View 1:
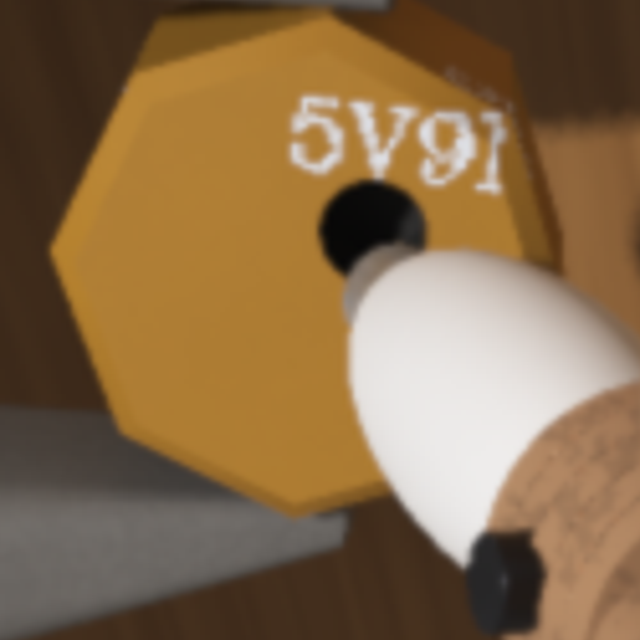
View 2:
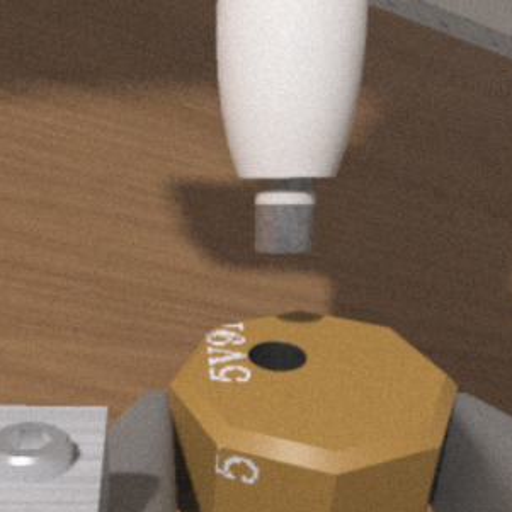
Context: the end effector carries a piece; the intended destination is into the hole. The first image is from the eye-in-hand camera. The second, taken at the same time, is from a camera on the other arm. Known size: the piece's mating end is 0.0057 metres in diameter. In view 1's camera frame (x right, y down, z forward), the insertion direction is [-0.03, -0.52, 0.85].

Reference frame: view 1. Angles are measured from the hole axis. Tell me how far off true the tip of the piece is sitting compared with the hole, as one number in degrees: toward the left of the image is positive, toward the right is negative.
21°
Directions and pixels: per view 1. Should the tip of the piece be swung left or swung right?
It should be swung right.
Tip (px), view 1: (393, 295)
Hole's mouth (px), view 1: (373, 233)
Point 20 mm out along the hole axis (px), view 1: (357, 352)
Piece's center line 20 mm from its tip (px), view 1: (528, 431)
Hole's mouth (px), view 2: (277, 355)
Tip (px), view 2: (283, 251)
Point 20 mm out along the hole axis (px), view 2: (296, 165)
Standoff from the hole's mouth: 11 mm
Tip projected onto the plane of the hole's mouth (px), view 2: (274, 348)
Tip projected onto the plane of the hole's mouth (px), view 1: (399, 233)
